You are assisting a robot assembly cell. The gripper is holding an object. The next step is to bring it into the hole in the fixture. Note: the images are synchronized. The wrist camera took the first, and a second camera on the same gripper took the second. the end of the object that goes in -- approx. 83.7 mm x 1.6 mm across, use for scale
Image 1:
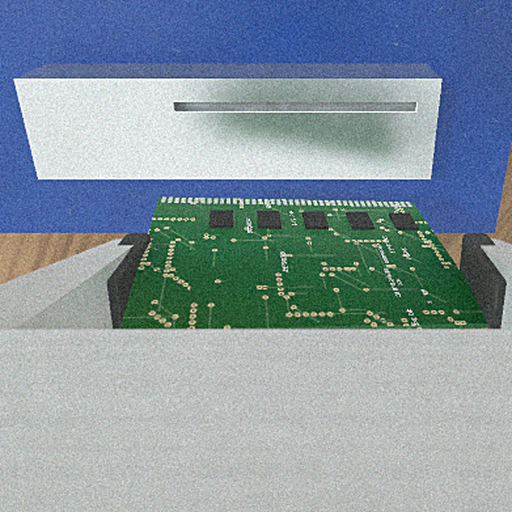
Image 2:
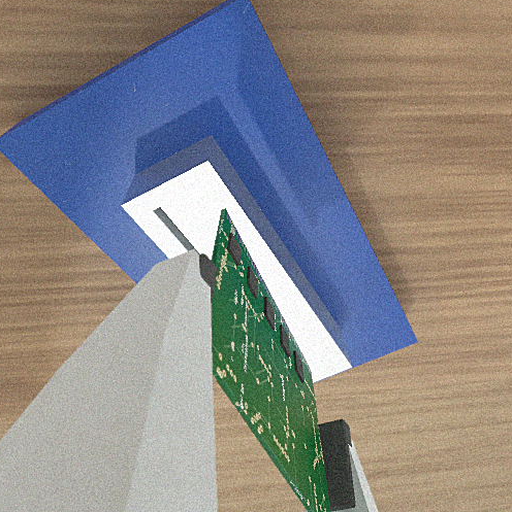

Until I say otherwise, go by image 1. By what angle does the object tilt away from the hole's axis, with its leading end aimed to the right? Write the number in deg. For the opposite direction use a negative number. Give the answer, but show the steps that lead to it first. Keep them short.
Leading end at (290, 201)
50 mm back along its center line: (312, 299)
If it were straight, that would be at (284, 299)
The difference has a component of 27.7 px to the right
At about 4.21 px/mm, that's 27.7 / 4.21 = 6.6 mm
Its rear end leans asin(6.6 / 50) = 8° that way, so its leading end points to the left
Final answer: -8
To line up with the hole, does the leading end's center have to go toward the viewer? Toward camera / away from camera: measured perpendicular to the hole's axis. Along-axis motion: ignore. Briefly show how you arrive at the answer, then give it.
Image 1: leading end at (290, 201), hole at (295, 107)
Image 2: leading end at (271, 298), hole at (215, 278)
Let g be the gap along the axis, d the offset away from image 1's camera, and s the offset to the right in image 1
s ≈ 0.6 mm
In image 1 it looks 30.8 mm out along the axis: 0.29 g + 0.96 d - 0.01 s = 30.8
In image 2 it looks 7.0 mm out along the axis: 0.69 g - 0.36 d - 0.63 s = 7.0
Solving: g = 23.7 mm, d = 24.9 mm
Final answer: yes
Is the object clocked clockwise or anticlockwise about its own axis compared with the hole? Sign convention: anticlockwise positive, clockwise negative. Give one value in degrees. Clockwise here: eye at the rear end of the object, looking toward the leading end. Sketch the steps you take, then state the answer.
Across its leading end, its midline runs from (165, 198) to (406, 203)
Matched to the hole, that would run from (166, 209) to (407, 194)
So it's rolled about 5° clockwise
Final answer: -5
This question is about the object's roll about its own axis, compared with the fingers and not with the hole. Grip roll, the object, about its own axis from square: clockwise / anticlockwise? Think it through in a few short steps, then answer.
Across its leading end, its midline runs from (165, 198) to (406, 203)
Square in the fingers, that would run from (166, 209) to (407, 194)
So it's rolled about 5° clockwise
Final answer: clockwise
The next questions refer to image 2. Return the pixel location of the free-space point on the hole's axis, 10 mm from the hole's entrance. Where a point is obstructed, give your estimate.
(214, 295)
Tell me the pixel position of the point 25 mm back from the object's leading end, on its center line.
(273, 349)
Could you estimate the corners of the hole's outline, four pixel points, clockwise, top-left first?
(153, 211), (160, 208), (264, 330), (258, 333)
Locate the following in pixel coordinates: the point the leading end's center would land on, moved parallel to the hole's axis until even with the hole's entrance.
(266, 257)
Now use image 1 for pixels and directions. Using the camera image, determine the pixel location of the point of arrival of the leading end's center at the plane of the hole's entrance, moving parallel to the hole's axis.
(292, 171)
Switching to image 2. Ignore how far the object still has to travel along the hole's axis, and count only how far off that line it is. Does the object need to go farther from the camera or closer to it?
Farther from the camera, by 11.0 mm.
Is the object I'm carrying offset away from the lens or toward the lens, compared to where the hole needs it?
It's offset toward the lens.
